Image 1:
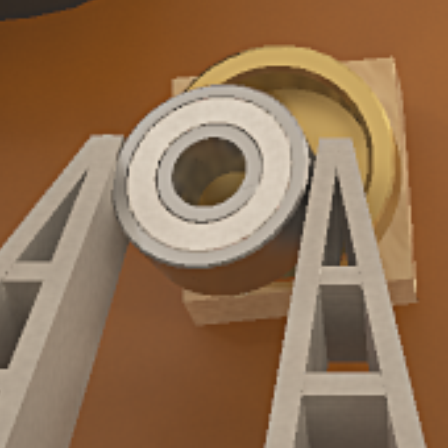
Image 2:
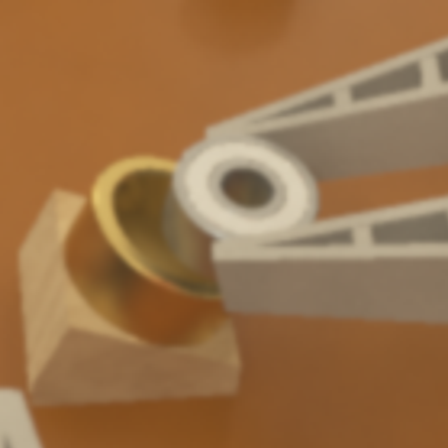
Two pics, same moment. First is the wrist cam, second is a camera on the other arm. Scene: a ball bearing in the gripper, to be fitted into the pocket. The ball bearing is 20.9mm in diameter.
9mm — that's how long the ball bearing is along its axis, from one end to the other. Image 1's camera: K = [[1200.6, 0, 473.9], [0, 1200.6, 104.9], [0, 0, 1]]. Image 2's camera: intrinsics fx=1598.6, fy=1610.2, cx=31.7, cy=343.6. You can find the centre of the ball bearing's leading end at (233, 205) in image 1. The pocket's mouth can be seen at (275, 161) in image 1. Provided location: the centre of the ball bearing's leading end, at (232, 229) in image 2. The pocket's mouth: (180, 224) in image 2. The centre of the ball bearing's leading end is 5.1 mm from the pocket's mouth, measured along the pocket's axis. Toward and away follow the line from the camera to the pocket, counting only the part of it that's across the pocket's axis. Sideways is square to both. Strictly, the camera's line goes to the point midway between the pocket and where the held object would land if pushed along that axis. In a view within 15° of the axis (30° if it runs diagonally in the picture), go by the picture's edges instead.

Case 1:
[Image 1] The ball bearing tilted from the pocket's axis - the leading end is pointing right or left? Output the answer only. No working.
Right

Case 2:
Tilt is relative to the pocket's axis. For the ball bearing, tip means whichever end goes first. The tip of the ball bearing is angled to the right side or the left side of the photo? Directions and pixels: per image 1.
It is angled to the right side.

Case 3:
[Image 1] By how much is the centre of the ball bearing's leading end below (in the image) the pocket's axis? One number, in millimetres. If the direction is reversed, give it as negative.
5.8

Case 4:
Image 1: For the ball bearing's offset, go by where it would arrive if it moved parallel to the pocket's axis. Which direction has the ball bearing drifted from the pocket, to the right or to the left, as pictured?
It has drifted to the left.

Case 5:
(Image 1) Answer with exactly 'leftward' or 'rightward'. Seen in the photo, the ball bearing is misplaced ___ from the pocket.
leftward

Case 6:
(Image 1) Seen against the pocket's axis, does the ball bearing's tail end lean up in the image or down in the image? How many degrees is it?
Up, 15.0 degrees

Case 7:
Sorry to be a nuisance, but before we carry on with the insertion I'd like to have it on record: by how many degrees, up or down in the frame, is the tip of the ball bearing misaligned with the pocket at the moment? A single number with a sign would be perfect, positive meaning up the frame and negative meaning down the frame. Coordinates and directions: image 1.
-15.0°
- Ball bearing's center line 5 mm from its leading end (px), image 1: (220, 187)
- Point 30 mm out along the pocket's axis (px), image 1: (221, 105)
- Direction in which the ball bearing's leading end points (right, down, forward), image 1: [0.10, 0.46, 0.88]
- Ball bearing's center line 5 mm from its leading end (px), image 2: (240, 206)
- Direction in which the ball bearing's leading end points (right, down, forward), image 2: [-0.13, 0.59, 0.79]
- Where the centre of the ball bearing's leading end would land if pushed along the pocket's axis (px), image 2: (216, 252)
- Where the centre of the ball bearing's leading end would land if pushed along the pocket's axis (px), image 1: (241, 210)
